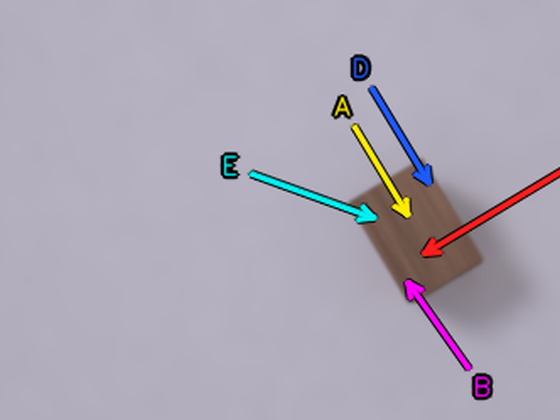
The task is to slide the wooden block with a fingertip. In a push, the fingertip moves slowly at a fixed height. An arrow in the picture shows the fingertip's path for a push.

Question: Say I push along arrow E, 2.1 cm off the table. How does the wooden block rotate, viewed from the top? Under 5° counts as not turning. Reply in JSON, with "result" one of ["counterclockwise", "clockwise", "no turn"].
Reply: {"result": "no turn"}
